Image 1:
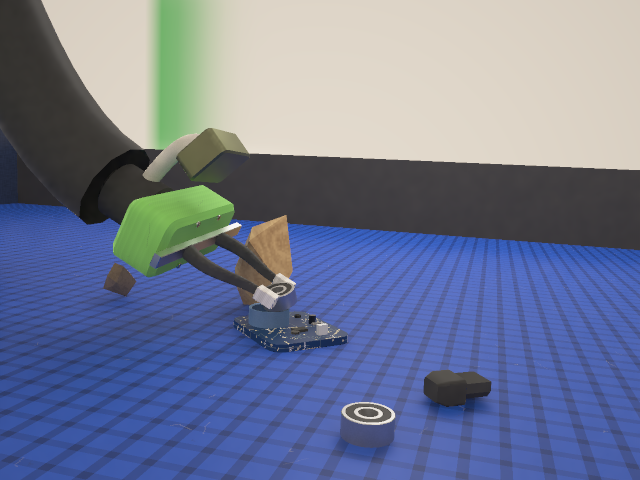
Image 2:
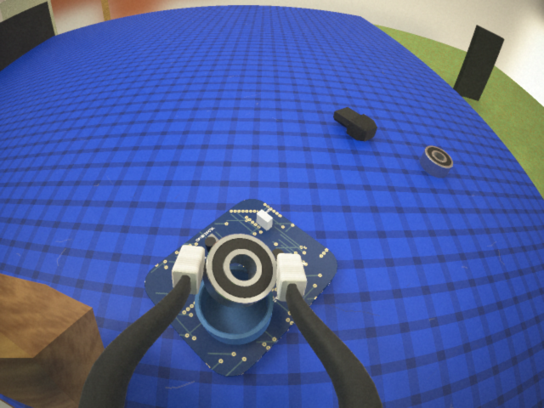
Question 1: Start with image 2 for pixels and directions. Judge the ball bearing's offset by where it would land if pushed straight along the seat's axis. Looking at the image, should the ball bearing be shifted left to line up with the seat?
Yes
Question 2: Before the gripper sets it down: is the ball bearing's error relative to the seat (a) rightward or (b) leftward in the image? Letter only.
a
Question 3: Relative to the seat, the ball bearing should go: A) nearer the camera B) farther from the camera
A
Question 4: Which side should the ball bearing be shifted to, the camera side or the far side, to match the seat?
The camera side, 9.0 mm.
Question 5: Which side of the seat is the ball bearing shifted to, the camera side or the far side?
The far side, 9.0 mm.
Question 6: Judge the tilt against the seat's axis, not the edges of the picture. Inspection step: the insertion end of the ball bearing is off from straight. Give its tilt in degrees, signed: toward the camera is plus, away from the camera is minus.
-13°
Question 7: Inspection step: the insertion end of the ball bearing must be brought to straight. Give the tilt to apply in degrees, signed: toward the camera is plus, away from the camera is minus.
13°
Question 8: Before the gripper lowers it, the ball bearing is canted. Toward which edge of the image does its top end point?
Right
